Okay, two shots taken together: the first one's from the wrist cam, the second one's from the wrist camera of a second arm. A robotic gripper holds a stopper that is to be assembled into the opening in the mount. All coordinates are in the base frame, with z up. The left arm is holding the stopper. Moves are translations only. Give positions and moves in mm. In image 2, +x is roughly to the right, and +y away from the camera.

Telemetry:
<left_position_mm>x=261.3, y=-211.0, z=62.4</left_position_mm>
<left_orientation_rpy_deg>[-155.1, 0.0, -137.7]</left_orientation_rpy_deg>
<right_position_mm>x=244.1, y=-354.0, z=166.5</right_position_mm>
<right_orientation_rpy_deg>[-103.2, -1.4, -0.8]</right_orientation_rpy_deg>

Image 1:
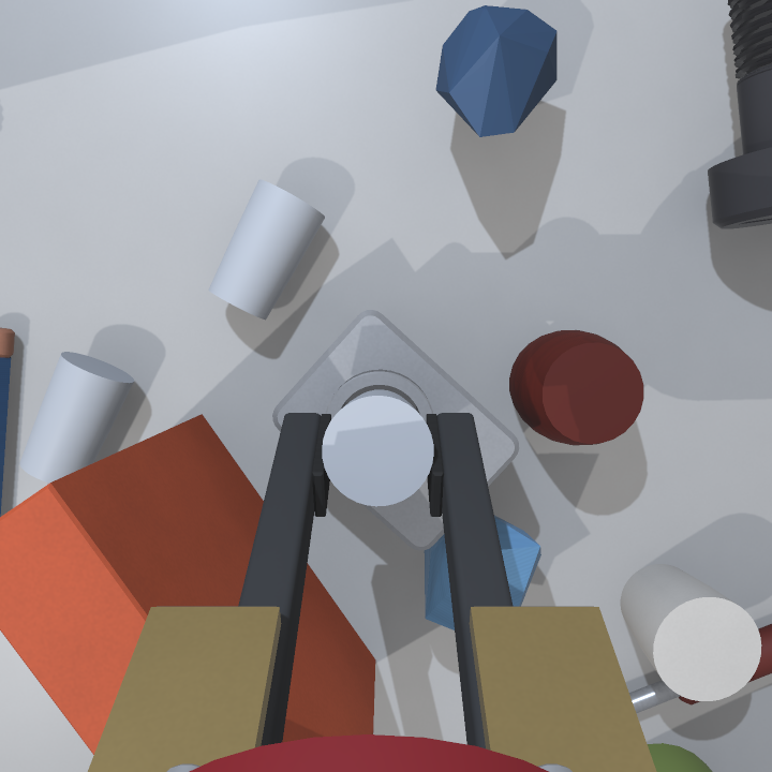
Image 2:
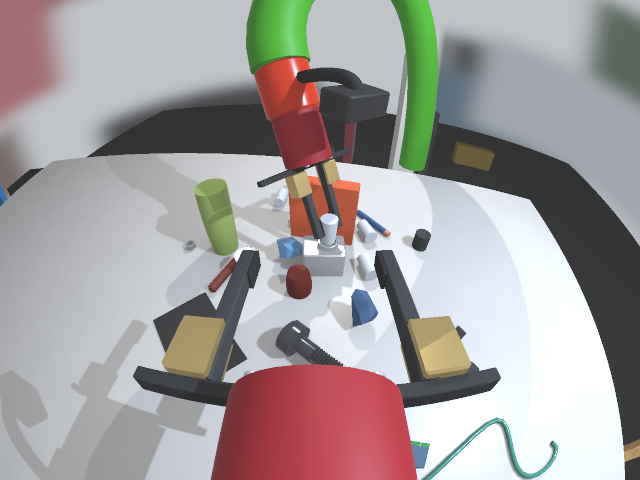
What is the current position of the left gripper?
x=261.3, y=-211.0, z=62.4
